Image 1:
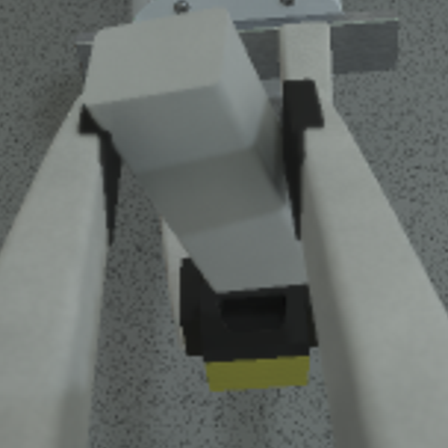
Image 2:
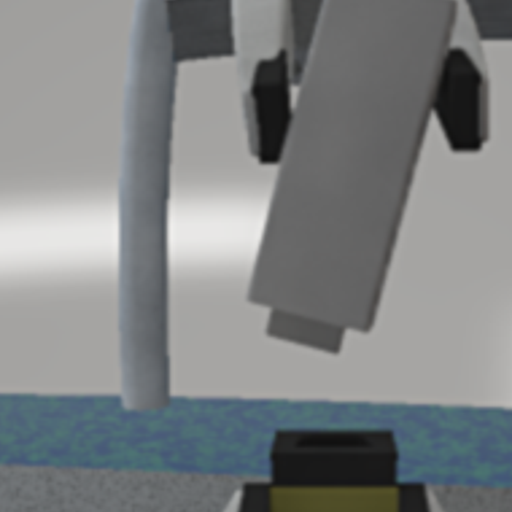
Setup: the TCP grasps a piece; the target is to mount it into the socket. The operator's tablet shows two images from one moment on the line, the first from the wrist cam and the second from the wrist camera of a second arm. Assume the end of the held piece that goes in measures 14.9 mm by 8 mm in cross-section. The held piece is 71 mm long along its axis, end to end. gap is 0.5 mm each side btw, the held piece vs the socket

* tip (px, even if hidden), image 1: (275, 266)
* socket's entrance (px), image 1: (253, 312)
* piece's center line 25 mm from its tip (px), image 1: (240, 205)
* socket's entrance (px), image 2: (334, 440)
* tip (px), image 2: (303, 342)
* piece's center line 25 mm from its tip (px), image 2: (336, 219)
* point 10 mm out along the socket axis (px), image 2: (334, 392)
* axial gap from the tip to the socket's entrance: 19.9 mm
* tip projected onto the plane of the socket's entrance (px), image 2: (304, 440)
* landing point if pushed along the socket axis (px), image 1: (278, 310)
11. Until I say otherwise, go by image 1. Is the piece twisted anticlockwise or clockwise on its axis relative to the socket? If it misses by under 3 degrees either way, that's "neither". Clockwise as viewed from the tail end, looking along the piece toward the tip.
clockwise
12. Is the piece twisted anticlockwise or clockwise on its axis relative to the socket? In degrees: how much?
6 degrees clockwise
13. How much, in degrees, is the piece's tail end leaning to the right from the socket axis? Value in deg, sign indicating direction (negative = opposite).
-15
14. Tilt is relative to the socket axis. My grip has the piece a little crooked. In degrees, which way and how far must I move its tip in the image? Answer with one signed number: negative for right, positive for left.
15°
